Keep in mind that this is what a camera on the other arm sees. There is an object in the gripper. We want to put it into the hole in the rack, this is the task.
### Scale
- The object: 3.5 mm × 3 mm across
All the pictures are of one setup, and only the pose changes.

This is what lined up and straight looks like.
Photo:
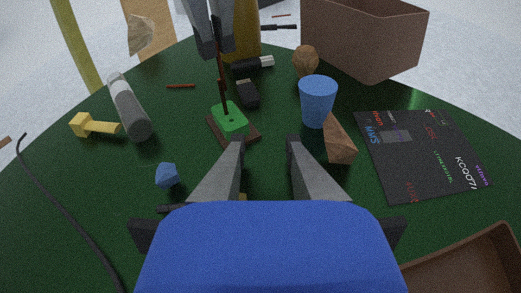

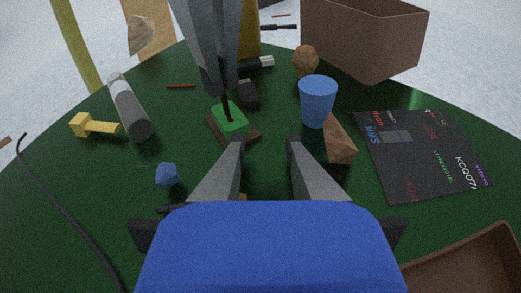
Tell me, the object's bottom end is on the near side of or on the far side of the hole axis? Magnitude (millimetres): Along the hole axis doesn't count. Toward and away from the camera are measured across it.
0 mm

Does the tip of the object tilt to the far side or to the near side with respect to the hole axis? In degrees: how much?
0 degrees

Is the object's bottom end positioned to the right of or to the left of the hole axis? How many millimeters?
left, 1 mm
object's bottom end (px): [229, 120]
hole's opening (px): [231, 120]

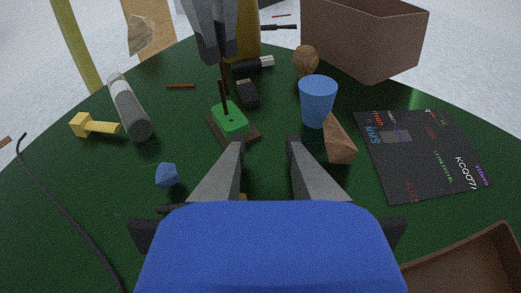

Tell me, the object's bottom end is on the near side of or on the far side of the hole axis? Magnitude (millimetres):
0 mm

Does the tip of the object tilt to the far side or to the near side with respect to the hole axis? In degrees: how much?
0 degrees

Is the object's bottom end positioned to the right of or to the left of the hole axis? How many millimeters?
right, 1 mm
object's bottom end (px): [227, 94]
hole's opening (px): [231, 120]

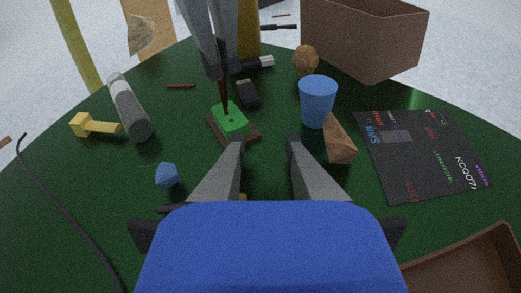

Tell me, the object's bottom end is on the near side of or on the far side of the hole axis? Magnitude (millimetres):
far side, 5 mm

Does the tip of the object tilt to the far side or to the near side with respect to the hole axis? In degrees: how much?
far side, 3 degrees

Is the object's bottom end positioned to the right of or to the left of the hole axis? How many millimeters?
left, 2 mm
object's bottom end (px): [226, 106]
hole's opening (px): [231, 120]

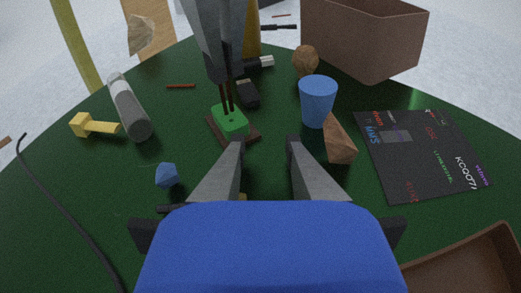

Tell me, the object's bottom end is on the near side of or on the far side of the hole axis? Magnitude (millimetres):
near side, 2 mm

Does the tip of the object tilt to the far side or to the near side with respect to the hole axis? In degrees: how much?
near side, 2 degrees

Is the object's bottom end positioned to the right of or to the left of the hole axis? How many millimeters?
right, 2 mm
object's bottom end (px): [232, 111]
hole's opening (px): [231, 120]

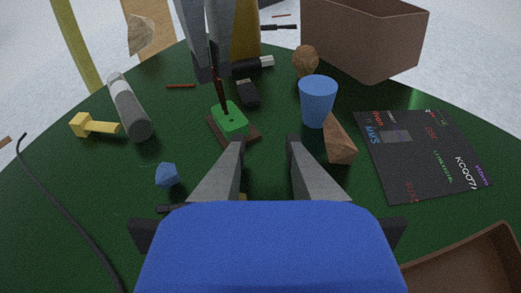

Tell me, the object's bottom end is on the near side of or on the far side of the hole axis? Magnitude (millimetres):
far side, 1 mm

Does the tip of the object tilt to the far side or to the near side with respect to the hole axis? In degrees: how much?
far side, 1 degree

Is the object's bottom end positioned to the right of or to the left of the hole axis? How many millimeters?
left, 3 mm
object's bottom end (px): [224, 109]
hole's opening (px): [231, 120]

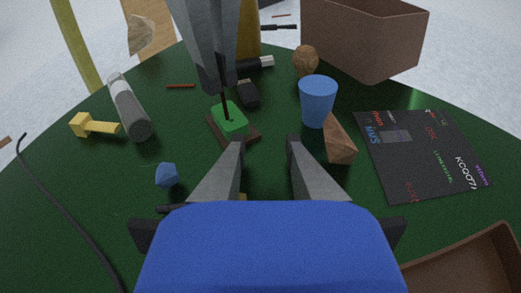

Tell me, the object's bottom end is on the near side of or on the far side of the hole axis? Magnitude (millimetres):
near side, 5 mm

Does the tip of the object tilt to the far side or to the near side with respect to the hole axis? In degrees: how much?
far side, 2 degrees

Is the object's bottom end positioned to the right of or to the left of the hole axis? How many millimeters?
left, 3 mm
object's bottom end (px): [227, 119]
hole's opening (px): [231, 120]

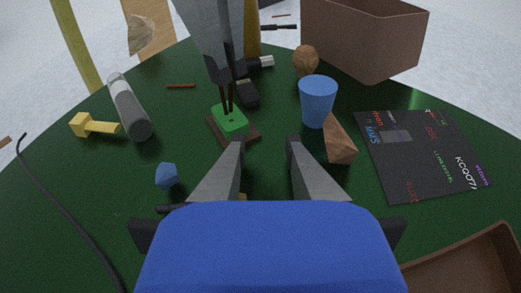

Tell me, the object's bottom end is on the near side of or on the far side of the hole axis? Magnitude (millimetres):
near side, 3 mm

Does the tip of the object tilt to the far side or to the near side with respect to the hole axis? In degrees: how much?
far side, 4 degrees

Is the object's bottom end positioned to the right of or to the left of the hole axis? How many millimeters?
right, 1 mm
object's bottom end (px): [230, 111]
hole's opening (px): [231, 120]
